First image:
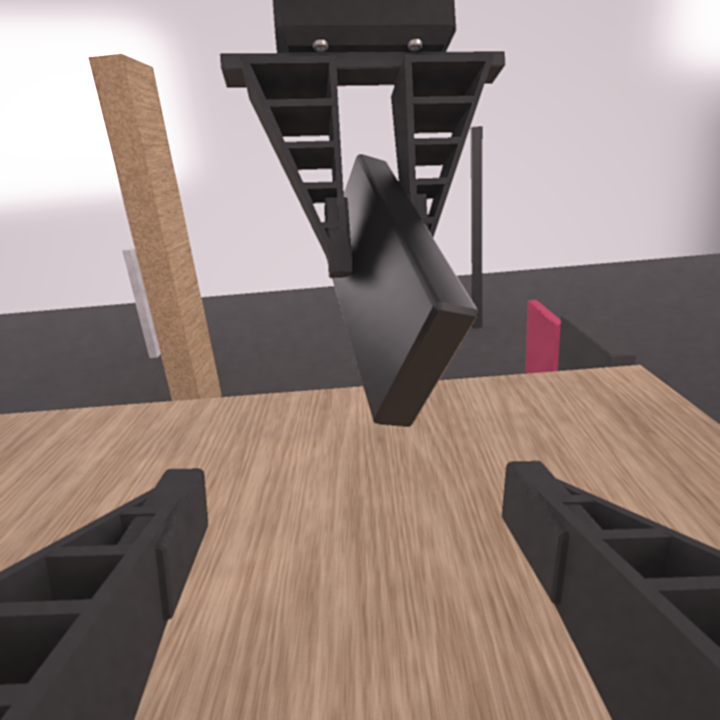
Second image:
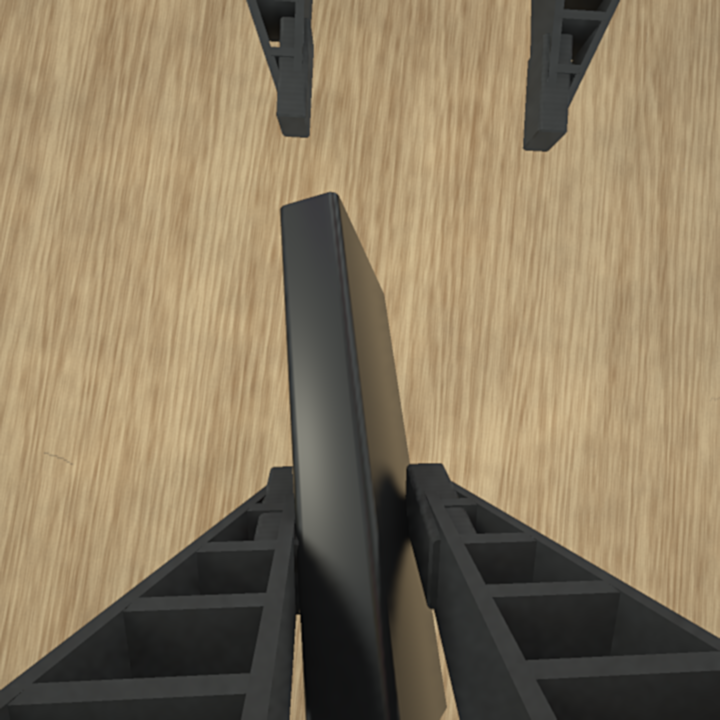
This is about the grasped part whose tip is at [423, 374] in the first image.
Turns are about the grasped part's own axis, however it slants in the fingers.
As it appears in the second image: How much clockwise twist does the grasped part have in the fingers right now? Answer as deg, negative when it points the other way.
-18.9
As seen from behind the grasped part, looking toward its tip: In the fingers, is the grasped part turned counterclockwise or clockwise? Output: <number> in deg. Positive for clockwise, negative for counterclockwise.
-18.9
